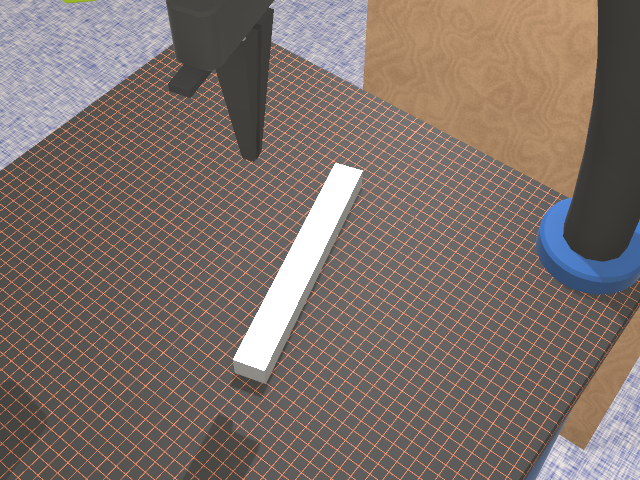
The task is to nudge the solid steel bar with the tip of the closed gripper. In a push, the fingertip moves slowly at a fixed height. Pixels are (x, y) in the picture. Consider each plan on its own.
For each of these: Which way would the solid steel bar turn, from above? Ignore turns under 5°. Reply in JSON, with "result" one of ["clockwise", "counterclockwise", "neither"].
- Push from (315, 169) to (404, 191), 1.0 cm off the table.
{"result": "clockwise"}
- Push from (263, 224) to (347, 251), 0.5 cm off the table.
{"result": "clockwise"}
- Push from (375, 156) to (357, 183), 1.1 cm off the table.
{"result": "neither"}
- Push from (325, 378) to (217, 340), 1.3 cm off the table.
{"result": "clockwise"}
